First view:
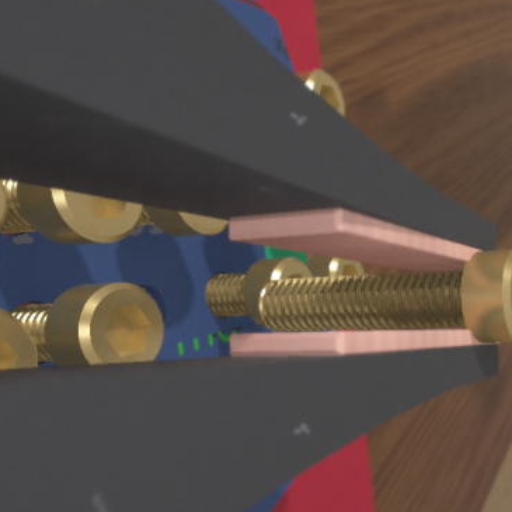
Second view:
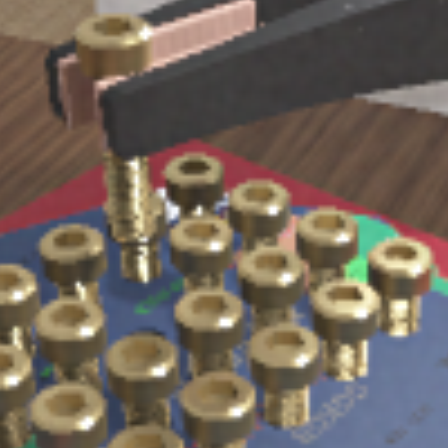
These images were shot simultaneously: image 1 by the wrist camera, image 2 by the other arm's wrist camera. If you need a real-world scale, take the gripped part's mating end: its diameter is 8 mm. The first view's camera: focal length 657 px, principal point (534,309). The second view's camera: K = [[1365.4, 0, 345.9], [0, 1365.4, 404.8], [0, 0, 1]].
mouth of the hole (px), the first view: (144,311)
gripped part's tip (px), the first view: (275,305)
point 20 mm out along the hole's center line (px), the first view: (247,307)
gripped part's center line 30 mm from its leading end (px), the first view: (459,298)
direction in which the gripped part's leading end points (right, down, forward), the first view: [-0.96, 0.03, 0.29]
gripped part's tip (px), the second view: (133,231)
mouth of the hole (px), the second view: (144,341)
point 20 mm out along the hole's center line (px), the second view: (135,254)
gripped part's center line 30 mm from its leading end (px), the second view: (117,78)
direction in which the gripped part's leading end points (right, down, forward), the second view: [-0.01, 0.77, 0.64]
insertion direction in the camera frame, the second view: [-0.01, 0.77, 0.64]
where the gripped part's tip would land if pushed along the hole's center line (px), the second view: (144,342)
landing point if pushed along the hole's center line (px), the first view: (144,310)
